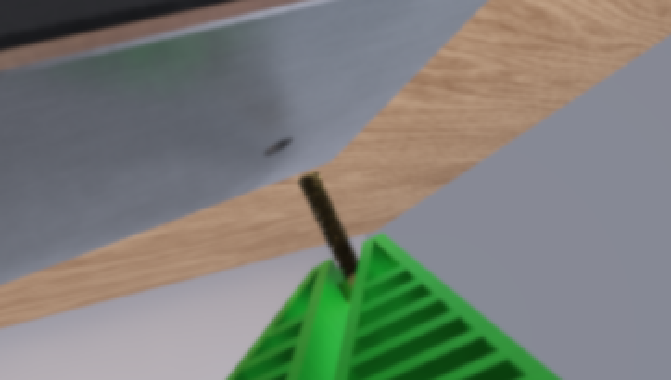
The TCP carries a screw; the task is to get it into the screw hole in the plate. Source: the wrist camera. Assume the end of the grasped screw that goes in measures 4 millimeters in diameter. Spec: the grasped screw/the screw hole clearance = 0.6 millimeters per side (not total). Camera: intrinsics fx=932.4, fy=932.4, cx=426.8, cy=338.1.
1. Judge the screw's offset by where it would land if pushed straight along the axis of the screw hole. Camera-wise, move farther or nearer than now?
Nearer
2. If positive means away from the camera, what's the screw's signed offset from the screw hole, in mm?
+5.0 mm
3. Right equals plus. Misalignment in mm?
1.7 mm
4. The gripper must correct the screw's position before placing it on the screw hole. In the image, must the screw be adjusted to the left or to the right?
To the left
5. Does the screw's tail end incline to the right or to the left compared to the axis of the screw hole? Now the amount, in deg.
Left, 5°
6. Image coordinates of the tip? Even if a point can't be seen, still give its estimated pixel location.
[307, 176]
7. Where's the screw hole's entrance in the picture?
[278, 146]
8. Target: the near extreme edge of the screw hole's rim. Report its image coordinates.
[275, 143]
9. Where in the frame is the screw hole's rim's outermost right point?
[292, 138]
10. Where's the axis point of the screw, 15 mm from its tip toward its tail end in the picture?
[347, 260]
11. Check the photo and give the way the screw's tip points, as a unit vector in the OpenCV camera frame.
[-0.43, -0.90, -0.02]
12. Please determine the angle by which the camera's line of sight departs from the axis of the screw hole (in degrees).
75°
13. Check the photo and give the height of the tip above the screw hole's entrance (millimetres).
5.1 mm
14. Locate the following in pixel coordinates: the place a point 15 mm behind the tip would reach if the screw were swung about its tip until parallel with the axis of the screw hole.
[354, 256]
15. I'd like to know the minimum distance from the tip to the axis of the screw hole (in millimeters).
5.3 mm
